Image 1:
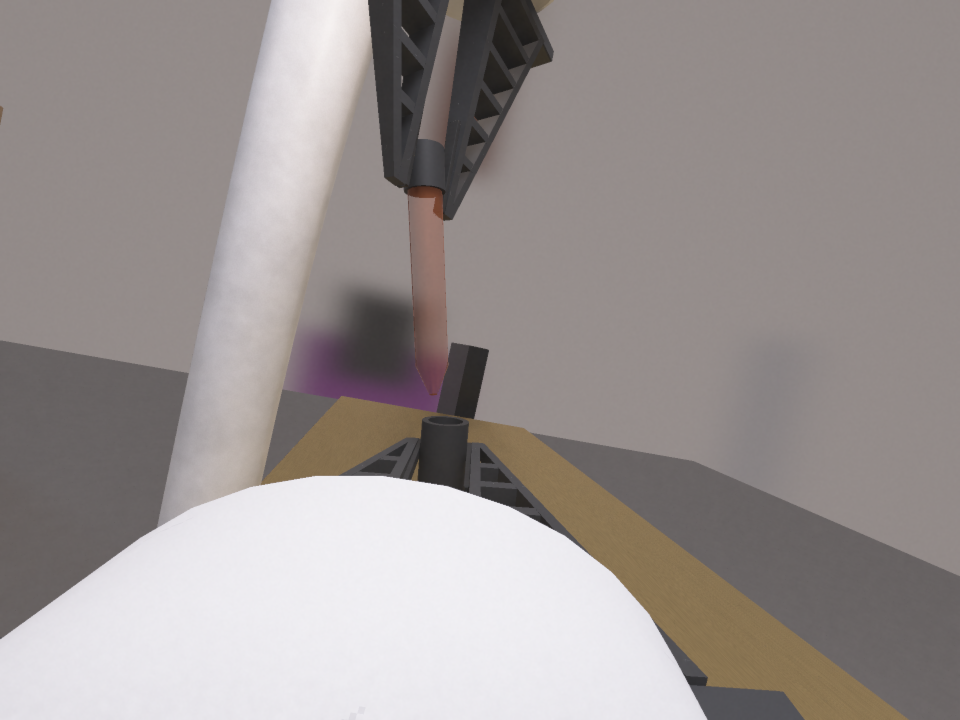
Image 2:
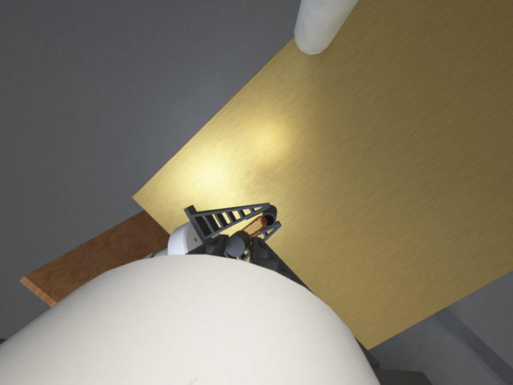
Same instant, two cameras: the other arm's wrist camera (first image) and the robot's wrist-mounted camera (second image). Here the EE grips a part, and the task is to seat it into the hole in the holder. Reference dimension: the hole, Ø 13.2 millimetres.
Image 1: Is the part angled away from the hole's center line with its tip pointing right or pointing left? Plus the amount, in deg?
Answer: right, 6.5 deg
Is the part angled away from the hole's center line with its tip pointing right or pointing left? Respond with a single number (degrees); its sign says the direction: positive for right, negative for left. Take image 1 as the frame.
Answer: 6.5
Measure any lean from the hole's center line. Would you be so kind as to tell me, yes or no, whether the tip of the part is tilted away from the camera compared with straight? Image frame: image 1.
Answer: Yes
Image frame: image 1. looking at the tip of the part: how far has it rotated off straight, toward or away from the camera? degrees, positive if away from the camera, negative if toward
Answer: +4.7°
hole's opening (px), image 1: (445, 420)
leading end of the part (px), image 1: (433, 394)
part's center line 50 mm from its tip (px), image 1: (427, 255)
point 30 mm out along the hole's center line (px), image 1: (451, 341)
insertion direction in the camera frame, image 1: [-0.08, 1.00, 0.04]
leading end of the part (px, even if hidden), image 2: (263, 219)
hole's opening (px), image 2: (268, 220)
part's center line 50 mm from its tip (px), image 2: (250, 231)
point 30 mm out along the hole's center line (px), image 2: (266, 228)
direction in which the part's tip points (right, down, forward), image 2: [0.26, -0.08, 0.96]
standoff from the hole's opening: 9.8 mm
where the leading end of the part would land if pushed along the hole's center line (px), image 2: (264, 216)
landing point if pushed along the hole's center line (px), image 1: (431, 420)
